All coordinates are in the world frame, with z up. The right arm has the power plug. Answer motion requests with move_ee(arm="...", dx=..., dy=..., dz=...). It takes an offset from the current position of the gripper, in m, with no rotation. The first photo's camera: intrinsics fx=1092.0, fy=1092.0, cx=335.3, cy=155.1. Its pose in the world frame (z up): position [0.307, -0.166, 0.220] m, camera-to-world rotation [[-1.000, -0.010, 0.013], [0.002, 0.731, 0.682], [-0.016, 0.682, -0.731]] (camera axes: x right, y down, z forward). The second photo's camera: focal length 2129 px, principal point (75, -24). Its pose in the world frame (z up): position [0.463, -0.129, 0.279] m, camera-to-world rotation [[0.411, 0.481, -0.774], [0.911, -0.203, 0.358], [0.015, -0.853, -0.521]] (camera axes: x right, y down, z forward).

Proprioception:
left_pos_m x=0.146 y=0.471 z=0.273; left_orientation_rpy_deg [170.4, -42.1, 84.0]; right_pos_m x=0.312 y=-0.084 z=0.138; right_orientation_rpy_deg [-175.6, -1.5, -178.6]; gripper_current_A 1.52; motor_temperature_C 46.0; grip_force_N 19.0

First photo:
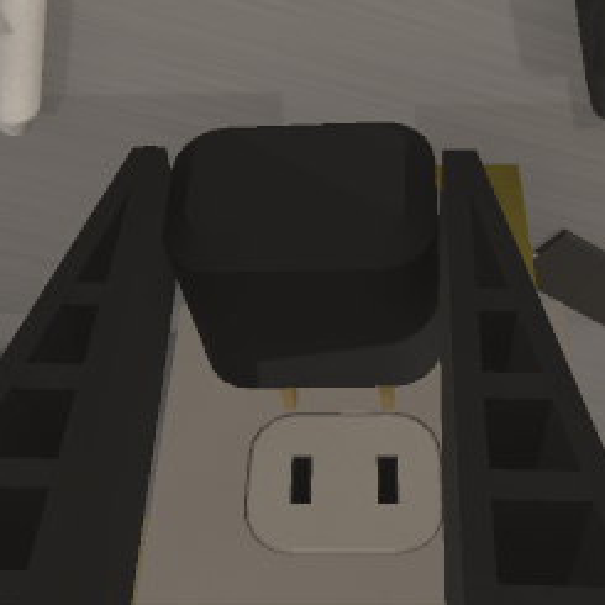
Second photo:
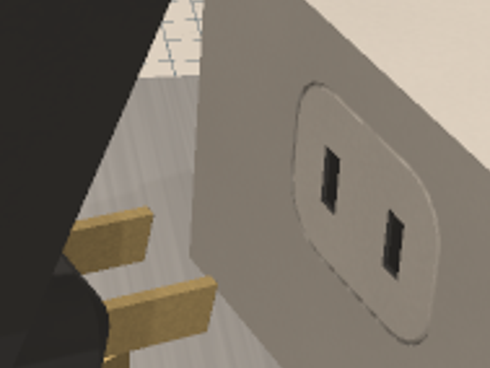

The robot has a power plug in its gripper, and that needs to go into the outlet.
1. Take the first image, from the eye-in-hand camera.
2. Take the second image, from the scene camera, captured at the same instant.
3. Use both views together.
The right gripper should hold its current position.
move_ee(arm="right", dx=0.000, dy=0.000, dz=0.000)

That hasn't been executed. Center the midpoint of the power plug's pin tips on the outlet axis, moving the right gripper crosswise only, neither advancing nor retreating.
move_ee(arm="right", dx=0.000, dy=0.000, dz=0.000)
